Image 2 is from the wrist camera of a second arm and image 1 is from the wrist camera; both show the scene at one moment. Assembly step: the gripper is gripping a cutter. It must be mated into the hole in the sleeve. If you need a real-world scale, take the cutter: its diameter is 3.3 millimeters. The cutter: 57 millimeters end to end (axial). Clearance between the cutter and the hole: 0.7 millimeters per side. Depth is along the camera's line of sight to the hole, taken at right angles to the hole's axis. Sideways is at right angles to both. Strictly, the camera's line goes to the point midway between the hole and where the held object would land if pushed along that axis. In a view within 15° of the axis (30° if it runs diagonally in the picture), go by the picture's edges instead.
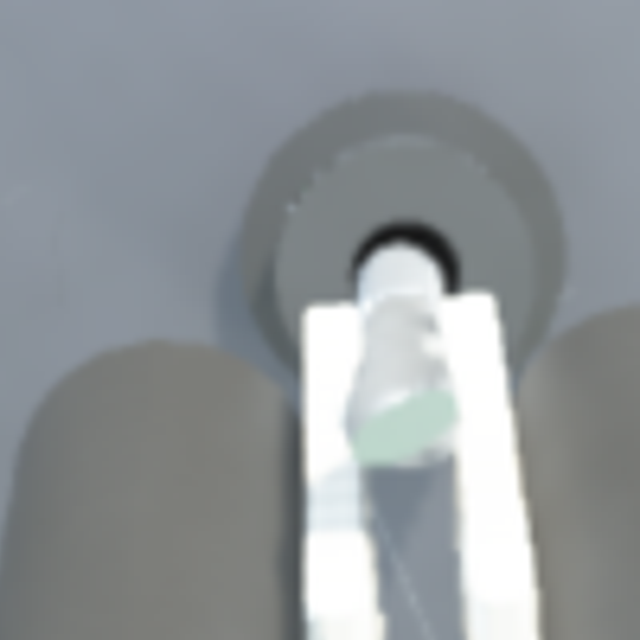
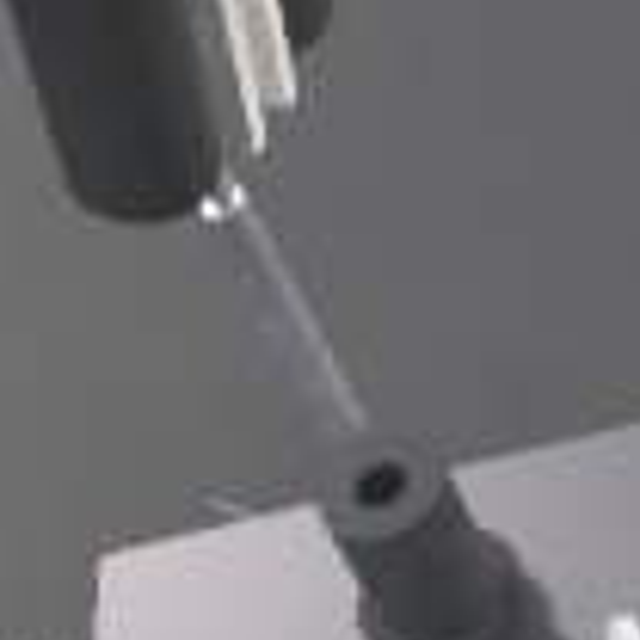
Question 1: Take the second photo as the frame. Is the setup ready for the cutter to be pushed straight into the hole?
Yes. It's lined up and straight, so guide it straight in.
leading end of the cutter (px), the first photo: [399, 287]
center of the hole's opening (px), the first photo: [405, 275]
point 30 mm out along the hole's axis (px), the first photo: [412, 329]
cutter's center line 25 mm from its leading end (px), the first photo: [401, 334]
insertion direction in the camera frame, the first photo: [-0.05, -0.04, 1.00]
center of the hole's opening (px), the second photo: [380, 485]
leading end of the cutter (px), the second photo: [346, 429]
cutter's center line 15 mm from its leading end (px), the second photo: [276, 300]
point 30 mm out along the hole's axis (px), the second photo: [240, 225]
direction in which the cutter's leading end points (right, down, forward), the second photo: [0.32, 0.58, 0.75]
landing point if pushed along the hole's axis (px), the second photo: [378, 488]
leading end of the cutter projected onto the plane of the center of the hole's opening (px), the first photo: [398, 275]
